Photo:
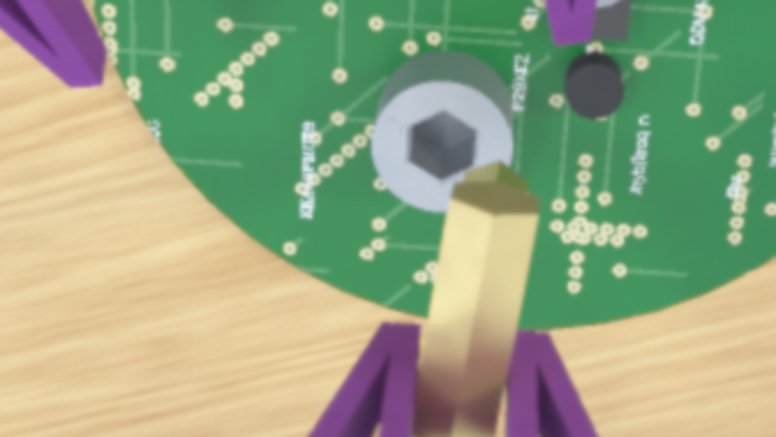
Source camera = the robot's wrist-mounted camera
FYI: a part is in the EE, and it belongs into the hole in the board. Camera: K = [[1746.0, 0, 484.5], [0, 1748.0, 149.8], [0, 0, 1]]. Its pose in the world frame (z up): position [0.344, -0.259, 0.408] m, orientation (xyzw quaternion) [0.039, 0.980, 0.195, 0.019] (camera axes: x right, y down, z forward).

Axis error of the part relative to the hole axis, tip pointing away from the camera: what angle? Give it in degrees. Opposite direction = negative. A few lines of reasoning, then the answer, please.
If it were straight, the part would be seen about 24° from end-on
It's seen about 20° from end-on
Its tail end leans 24 - 20 = 4° nearer to the camera, so its tip points further from the camera
Answer: 4
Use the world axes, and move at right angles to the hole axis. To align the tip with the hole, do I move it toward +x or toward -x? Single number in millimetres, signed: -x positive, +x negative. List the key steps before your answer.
Move to the right ≈ -5.8 mm, along [-0.99, 0.16, 0.00]
Move further from the camera ≈ 1.0 mm, along [0.16, 0.99, 0.00]
x: -5.8 × -0.99 + 1.0 × 0.16 = 5.9 mm
Answer: -5.9
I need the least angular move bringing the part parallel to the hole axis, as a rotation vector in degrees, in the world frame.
[-5, -2, 0]
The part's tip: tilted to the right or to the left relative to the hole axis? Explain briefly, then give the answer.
Tip at [493, 193]
30 mm back along its center line: [473, 310]
If it were straight, that would be at [488, 335]
The difference has a component of 16.4 px to the left
At about 11.7 px/mm, that's 16.4 / 11.7 = 1.4 mm
Its tail end leans asin(1.4 / 30) = 3° that way, so its tip points to the right
Answer: Right
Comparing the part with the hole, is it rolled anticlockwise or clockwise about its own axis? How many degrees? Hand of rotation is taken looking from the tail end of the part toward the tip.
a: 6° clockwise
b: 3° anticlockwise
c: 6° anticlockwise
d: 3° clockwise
a
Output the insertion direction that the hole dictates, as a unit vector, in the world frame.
[0.00, 0.00, -1.00]
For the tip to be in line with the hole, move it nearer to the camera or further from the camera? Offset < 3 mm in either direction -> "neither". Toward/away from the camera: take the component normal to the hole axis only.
neither
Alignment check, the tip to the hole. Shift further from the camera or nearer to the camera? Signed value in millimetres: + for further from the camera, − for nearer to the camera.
1.0
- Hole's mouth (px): [442, 147]
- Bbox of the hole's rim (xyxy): [408, 114, 475, 180]
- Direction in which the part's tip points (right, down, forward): [0.06, -0.31, 0.95]
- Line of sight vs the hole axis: 23°
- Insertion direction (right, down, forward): [0.02, -0.38, 0.92]
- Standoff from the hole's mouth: 13.3 mm
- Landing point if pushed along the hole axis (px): [495, 143]
